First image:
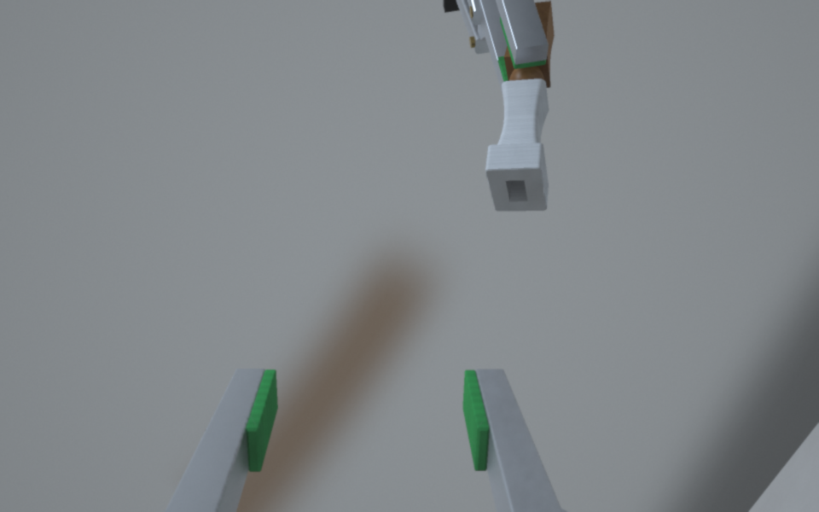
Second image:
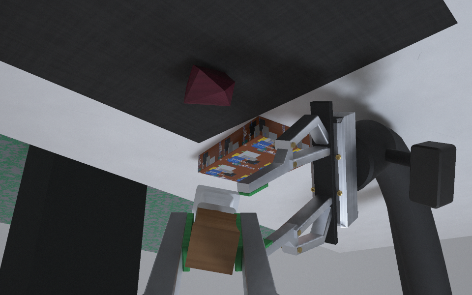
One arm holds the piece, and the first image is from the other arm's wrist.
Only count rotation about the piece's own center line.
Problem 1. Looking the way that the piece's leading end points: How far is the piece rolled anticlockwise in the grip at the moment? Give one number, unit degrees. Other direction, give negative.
-10
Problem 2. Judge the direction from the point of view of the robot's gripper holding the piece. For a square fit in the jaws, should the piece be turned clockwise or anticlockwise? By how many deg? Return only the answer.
anticlockwise, 10°
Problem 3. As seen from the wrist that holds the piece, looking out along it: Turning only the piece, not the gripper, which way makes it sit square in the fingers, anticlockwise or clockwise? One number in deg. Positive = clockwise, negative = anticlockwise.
-10
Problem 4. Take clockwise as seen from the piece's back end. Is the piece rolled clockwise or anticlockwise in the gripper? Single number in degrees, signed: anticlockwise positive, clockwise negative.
-10
